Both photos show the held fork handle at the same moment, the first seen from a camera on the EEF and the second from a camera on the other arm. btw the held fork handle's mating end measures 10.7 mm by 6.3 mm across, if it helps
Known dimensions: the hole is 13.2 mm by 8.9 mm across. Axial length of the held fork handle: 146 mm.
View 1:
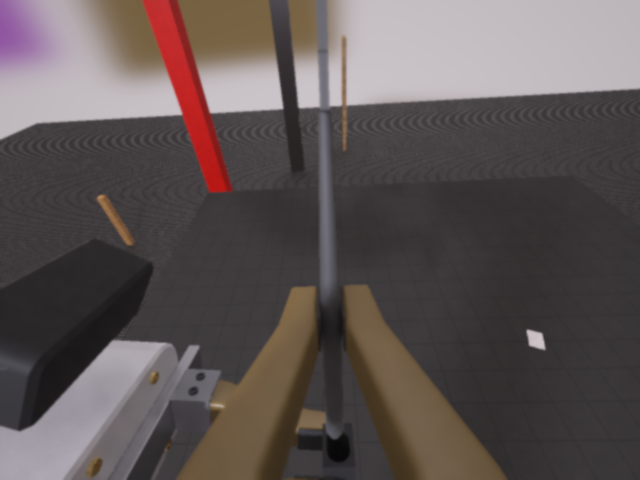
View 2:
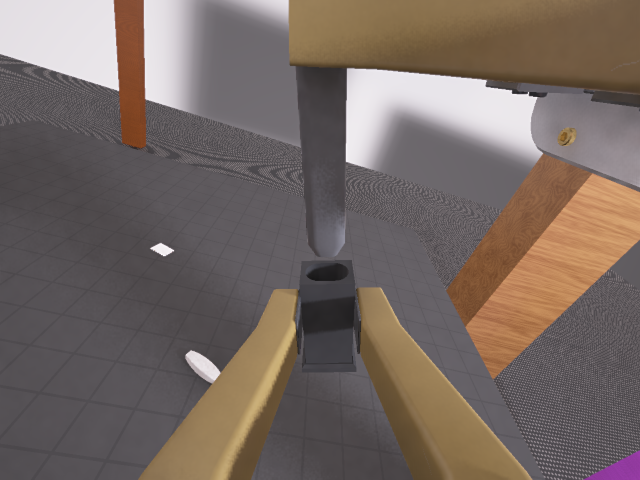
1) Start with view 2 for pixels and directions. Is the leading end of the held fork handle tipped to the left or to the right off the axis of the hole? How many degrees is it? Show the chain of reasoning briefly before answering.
Leading end at [326, 253]
30 mm back along its center line: [323, 147]
If it were straight, that would be at [324, 147]
The difference has a component of 0.6 px to the left
At about 4.24 px/mm, that's 0.6 / 4.24 = 0.1 mm
Its back end leans asin(0.1 / 30) = 0° that way
=> 0°
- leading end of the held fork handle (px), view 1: [334, 430]
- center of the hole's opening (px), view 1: [338, 443]
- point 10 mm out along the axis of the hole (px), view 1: [337, 425]
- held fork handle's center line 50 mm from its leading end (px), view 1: [331, 319]
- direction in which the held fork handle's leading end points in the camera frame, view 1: [0.04, 0.93, 0.37]
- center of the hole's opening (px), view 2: [326, 271]
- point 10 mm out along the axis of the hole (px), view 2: [326, 244]
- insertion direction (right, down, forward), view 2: [0.03, 0.85, 0.52]
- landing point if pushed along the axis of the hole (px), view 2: [326, 273]
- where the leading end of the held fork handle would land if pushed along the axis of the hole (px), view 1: [335, 443]
